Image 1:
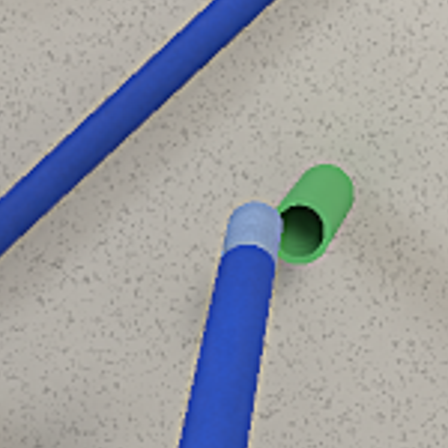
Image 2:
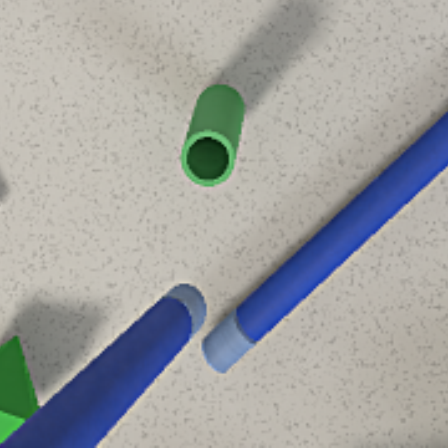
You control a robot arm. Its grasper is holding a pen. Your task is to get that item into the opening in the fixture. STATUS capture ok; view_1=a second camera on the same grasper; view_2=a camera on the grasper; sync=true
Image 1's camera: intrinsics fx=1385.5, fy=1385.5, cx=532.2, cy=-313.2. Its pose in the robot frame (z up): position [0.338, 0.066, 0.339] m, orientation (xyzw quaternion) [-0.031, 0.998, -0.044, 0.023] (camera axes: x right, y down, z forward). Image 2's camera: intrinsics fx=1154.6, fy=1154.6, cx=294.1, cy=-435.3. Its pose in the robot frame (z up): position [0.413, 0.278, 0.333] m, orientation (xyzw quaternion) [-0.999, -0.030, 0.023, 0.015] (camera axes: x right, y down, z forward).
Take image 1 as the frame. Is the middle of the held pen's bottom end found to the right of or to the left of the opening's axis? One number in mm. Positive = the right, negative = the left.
0.1

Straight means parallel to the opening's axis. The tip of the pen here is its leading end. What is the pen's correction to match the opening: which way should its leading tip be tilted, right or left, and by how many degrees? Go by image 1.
Right, 7 degrees

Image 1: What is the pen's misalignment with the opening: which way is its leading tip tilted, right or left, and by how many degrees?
Left, 7 degrees

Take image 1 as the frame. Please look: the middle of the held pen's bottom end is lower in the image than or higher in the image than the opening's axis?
higher

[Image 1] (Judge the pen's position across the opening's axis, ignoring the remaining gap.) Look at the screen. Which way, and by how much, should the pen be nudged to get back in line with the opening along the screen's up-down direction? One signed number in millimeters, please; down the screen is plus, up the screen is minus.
+11.9 mm

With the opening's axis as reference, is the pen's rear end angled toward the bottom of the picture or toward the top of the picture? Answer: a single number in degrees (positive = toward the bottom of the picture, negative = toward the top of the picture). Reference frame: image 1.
18

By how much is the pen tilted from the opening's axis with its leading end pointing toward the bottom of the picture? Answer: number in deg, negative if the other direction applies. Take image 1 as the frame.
-18
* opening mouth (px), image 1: (299, 231)
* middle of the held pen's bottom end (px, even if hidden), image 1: (255, 222)
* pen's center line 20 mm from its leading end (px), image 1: (240, 300)
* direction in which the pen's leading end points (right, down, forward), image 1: [-0.08, -0.23, 0.97]
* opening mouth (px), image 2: (207, 158)
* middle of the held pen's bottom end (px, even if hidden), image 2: (185, 308)
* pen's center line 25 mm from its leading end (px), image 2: (150, 344)
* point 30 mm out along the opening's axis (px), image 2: (190, 230)
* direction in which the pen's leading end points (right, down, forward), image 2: [0.16, 0.34, 0.93]
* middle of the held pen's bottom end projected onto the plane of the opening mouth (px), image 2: (207, 212)
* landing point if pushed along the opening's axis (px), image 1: (300, 167)
